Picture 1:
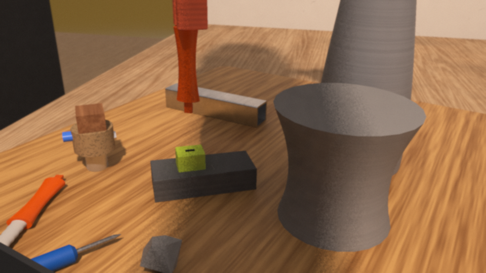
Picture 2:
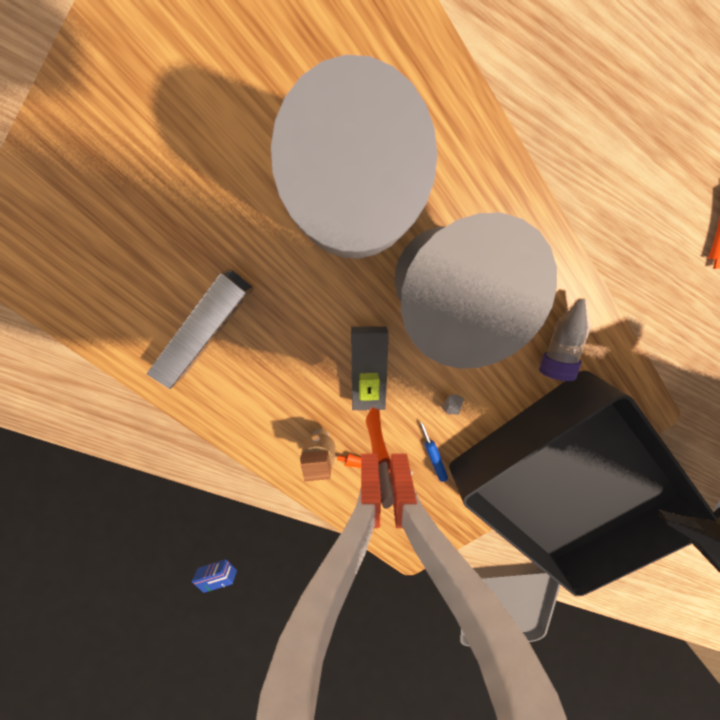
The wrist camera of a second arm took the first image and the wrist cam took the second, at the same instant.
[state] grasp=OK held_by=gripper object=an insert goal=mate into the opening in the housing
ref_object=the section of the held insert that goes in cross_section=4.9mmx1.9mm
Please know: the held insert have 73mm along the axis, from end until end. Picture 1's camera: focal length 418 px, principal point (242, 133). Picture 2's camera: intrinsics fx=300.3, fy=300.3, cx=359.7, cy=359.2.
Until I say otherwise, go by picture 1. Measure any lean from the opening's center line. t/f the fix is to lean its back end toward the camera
false
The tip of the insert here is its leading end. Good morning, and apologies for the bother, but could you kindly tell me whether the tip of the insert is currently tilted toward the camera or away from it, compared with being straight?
Away
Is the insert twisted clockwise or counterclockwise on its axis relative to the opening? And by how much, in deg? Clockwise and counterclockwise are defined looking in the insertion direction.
Unclear from this view: somewhere between 28.0° clockwise and 7.0° counterclockwise. A closer look or another angle would help.
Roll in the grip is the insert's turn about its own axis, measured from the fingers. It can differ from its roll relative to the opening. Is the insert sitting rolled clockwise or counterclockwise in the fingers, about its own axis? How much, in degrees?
Hard to tell from this view: somewhere between 45.0° clockwise and 9.0° clockwise. I'd look again from closer, or from another side.
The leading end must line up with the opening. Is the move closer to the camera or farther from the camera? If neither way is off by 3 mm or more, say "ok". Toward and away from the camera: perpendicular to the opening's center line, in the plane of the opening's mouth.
ok
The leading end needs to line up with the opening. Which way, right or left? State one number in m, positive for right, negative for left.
0.0000
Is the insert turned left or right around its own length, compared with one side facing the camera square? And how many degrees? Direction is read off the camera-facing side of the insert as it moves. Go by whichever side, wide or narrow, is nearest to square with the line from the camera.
Hard to tell from this view: probably between 61.0° left and 4.0° left. A closer look or another angle would help.
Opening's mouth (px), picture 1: (189, 150)
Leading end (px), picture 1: (188, 112)
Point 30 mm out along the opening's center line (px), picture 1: (188, 106)
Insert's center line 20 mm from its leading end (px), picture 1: (187, 81)
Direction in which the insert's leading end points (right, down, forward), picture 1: [-0.03, 0.89, 0.45]
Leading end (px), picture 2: (371, 410)
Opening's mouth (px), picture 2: (369, 390)
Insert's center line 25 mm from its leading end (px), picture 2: (375, 434)
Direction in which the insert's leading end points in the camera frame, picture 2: [-0.07, -0.41, 0.91]
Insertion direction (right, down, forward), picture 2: [-0.02, -0.41, 0.91]
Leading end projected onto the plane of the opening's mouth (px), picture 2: (369, 390)
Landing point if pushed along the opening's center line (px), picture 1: (190, 150)
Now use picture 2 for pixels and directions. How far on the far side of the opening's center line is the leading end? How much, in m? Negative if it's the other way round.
-0.0001
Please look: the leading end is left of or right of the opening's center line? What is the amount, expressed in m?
0.0001 m left
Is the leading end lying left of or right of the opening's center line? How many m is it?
0.0001 m left
